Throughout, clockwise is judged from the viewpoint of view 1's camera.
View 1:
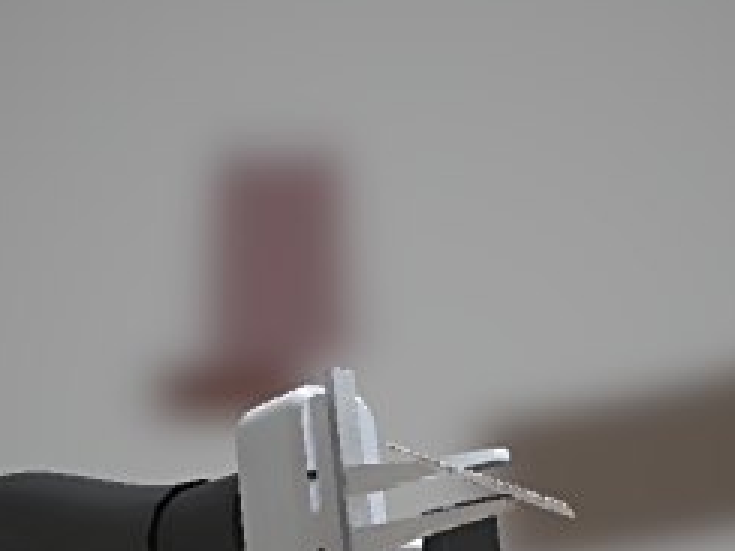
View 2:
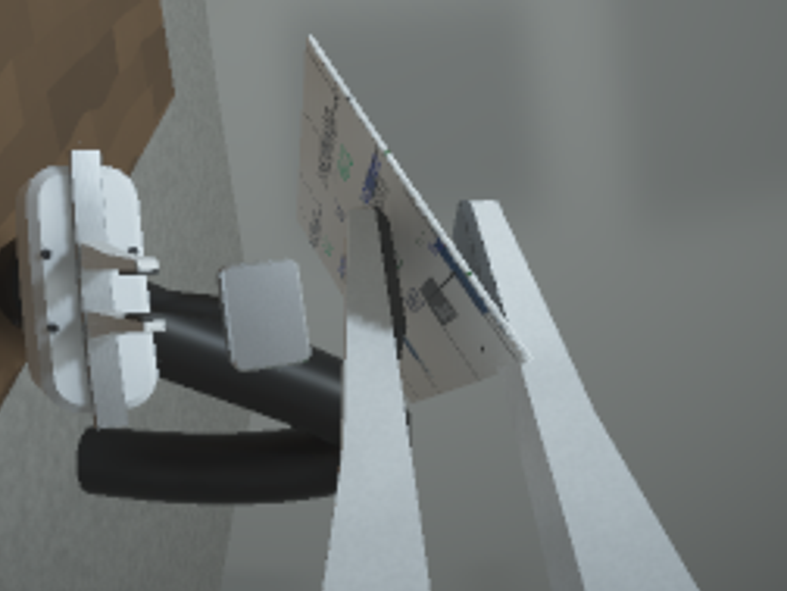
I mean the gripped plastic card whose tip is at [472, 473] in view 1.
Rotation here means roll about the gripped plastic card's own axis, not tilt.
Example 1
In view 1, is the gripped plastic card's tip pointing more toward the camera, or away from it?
toward
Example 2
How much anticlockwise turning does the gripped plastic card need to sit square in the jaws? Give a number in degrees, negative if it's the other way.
28
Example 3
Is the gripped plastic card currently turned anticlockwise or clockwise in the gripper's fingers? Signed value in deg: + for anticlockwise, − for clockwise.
-28
